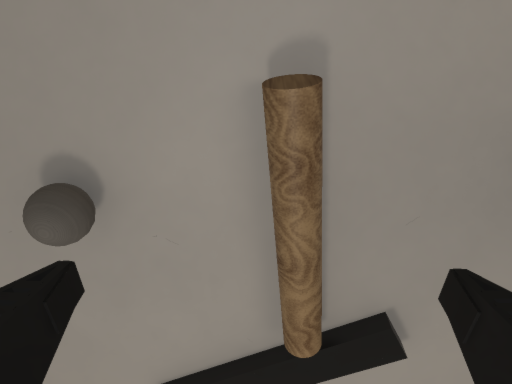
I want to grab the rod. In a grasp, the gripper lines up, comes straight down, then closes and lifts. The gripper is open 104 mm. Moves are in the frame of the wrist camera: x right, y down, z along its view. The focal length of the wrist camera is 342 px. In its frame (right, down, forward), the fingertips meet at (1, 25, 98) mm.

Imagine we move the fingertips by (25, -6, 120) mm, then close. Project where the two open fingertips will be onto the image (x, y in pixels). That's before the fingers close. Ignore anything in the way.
(215, 220) and (378, 223)

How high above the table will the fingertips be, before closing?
18 mm

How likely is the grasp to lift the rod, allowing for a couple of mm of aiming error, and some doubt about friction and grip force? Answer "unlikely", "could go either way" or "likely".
could go either way
